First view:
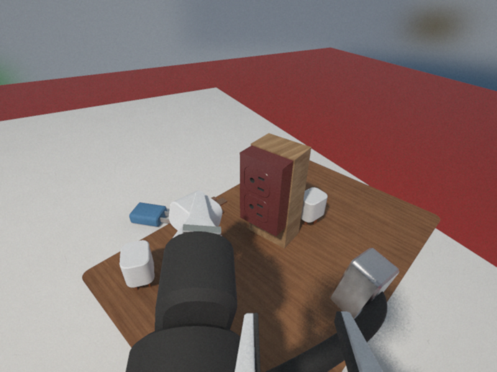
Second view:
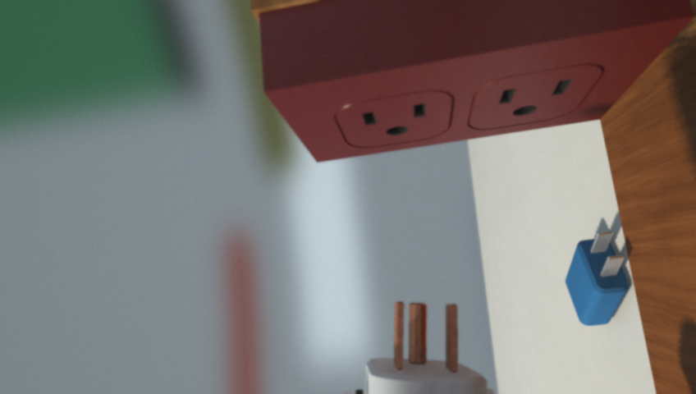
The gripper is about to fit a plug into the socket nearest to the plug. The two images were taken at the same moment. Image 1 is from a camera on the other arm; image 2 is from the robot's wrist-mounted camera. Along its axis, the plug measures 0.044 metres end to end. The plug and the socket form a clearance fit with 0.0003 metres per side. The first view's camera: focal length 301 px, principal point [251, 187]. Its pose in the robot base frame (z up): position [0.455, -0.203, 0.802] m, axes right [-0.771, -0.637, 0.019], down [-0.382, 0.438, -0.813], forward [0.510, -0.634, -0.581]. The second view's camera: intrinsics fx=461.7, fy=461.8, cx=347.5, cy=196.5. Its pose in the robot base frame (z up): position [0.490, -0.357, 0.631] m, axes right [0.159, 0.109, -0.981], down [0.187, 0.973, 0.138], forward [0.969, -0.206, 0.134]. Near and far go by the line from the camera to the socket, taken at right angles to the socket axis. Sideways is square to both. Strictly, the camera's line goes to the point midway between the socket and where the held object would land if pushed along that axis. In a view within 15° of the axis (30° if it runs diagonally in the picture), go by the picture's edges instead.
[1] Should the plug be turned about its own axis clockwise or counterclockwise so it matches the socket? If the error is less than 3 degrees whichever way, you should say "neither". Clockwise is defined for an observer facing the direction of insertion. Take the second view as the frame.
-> counterclockwise

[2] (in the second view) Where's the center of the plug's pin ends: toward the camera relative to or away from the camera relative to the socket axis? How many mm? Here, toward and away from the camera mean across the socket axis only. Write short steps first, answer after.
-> The second view: leading end at [421, 302], socket at [395, 122]
The first view: leading end at [219, 201], socket at [256, 182]
Let g be the gap along the axis, d the offset away from the second view's camera, and s the offset to the right in the second view
s ≈ 0.3 mm
In the second view it looks 45.9 mm out along the axis: 0.92 g + 0.39 d = 45.9
In the first view it looks -6.0 mm across the axis (down is positive): -0.77 d + 0.63 s = -6.0
Solving: g = 46.5 mm, d = 8.0 mm
So: 8.0 mm away

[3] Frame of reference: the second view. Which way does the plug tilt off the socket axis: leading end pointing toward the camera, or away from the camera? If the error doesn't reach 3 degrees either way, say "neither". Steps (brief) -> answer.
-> Leading end at [421, 302]
20 mm back along its center line: [421, 386]
If it were straight, that would be at [433, 386]
The difference has a component of 0.1 px away from the camera
At about 0.66 px/mm, that's 0.1 / 0.66 = 0.2 mm
Its rear end leans asin(0.2 / 20) = 1° that way, so its leading end points toward the camera
So: neither

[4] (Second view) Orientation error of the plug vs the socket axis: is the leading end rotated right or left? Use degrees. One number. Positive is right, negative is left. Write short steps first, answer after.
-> Leading end at [421, 302]
20 mm back along its center line: [421, 386]
If it were straight, that would be at [433, 386]
The difference has a component of 12.1 px left
At about 4.12 px/mm, that's 12.1 / 4.12 = 2.9 mm
Its rear end leans asin(2.9 / 20) = 8° that way, so its leading end points right
So: 8

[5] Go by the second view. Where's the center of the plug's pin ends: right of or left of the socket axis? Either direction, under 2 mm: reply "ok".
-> ok

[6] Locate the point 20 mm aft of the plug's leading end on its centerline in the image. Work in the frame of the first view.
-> [203, 210]

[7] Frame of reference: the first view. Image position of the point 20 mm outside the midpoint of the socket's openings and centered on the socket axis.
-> [244, 191]

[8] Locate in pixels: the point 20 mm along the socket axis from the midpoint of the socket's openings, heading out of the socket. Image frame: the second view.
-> [405, 195]

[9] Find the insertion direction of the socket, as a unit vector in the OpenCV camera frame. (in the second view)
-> [-0.10, -0.96, 0.25]

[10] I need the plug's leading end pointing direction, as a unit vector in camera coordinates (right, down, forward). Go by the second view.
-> [0.04, -0.97, 0.22]

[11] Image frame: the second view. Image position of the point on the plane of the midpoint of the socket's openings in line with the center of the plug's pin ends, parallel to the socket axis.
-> [398, 133]

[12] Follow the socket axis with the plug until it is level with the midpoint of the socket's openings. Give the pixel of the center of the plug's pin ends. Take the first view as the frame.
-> [250, 179]

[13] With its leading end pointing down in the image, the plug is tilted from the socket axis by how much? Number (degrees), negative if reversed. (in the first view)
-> 6

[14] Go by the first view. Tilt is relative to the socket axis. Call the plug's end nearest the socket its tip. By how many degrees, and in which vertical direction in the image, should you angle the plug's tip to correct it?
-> 6° up
